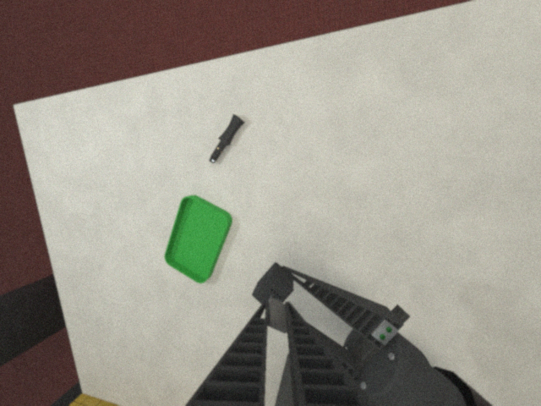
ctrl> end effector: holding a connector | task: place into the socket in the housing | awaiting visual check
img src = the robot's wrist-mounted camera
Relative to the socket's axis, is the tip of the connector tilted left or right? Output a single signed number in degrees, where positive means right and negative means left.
-7.2

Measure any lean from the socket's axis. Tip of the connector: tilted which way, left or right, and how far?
7.2° to the left

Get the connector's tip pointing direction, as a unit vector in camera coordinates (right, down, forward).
[0.00, -0.08, 1.00]

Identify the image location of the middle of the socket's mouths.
[276, 293]

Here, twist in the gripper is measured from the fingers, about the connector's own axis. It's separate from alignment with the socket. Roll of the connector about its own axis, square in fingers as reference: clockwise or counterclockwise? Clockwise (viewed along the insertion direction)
Clockwise

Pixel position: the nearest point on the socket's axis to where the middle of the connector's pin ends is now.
[275, 295]

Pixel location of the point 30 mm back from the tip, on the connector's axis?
[277, 323]

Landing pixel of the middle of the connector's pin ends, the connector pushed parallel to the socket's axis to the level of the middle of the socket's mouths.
[276, 296]

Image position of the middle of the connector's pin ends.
[276, 297]

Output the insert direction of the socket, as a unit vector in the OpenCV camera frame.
[0.11, 0.00, 0.99]

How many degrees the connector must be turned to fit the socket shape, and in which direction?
14.7° clockwise

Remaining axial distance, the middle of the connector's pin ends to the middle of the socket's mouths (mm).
3 mm

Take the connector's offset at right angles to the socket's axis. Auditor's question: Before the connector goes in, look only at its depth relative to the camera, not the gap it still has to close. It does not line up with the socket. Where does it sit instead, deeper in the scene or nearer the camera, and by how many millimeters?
Deeper in the scene, 2 mm

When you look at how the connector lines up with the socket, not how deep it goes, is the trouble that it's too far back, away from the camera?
Yes

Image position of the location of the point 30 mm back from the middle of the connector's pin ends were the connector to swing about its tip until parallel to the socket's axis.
[271, 319]
